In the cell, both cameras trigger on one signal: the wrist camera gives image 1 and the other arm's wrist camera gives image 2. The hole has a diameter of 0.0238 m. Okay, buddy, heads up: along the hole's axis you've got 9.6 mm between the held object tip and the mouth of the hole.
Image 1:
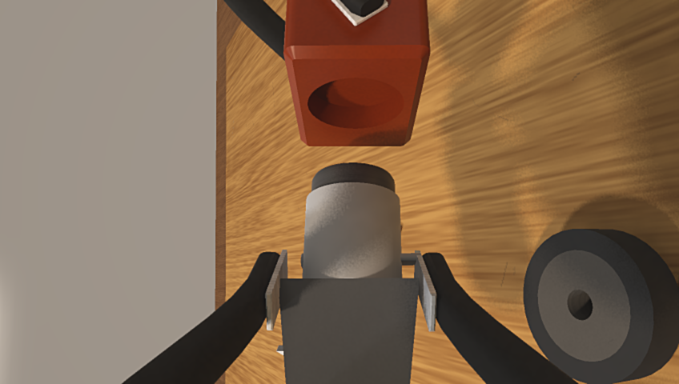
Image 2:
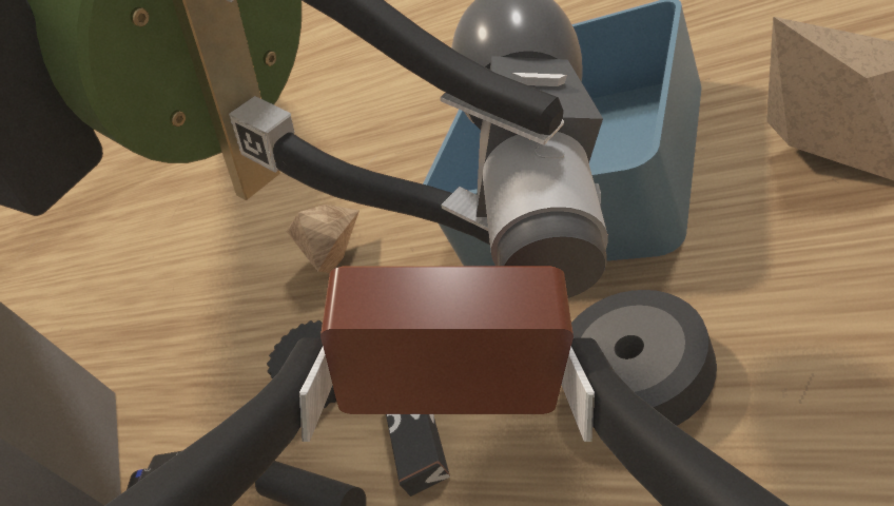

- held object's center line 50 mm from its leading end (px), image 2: (526, 124)
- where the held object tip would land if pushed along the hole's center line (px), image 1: (353, 150)
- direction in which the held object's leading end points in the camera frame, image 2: [0.04, 0.76, -0.65]
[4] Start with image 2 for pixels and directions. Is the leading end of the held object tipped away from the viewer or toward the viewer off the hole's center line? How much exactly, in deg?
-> away, 1°
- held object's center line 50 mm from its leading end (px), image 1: (351, 365)
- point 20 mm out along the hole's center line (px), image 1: (355, 180)
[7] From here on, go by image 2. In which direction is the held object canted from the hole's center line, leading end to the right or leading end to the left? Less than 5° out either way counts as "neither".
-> neither
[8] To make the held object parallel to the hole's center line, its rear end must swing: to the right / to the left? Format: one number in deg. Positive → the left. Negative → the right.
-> -2
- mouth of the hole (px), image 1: (355, 105)
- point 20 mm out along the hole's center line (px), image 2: (439, 237)
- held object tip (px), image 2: (553, 271)
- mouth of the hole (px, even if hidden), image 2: (438, 308)
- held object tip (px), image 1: (353, 180)
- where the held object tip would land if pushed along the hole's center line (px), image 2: (558, 306)
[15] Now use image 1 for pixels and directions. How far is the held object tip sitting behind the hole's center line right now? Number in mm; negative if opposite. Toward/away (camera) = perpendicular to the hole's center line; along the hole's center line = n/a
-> 24.9
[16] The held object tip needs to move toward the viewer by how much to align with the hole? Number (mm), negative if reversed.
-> 24.9
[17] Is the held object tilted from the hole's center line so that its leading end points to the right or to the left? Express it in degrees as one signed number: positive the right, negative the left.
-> 1
